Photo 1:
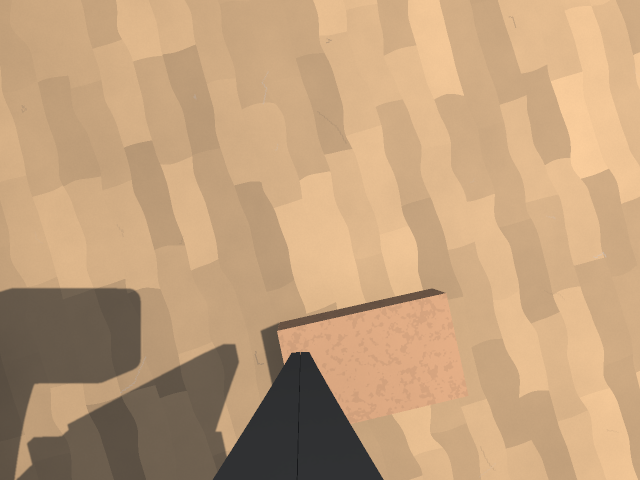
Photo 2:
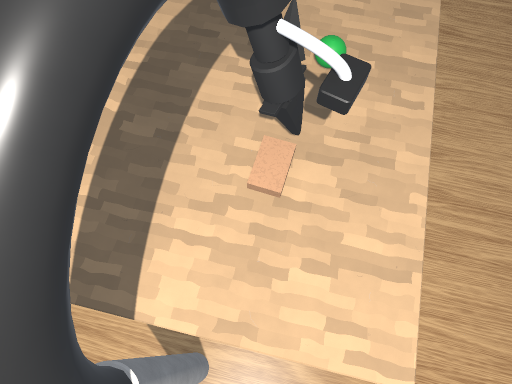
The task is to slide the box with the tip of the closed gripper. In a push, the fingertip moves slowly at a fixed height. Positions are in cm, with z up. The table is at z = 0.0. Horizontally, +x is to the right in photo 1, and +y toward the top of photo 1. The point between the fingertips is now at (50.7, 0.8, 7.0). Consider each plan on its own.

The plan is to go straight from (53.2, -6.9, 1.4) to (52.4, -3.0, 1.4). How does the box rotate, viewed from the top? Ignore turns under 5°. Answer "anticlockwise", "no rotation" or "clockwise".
clockwise

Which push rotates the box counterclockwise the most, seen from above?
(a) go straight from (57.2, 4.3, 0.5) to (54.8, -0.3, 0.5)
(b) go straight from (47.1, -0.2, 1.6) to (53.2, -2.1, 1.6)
(b)

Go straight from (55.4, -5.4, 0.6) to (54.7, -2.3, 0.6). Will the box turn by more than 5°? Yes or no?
No

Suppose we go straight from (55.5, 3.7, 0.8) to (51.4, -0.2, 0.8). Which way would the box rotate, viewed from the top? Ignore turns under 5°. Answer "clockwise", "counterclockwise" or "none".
counterclockwise

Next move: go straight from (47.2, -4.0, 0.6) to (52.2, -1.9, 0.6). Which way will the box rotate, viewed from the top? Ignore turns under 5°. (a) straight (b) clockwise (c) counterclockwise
a

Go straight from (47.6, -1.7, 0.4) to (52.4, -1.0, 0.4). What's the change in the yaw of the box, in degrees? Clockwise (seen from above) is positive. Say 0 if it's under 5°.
0

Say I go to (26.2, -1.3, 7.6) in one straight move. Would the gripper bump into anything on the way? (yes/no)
no

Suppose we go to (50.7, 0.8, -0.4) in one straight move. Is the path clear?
No

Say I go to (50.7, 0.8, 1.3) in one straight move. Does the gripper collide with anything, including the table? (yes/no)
yes
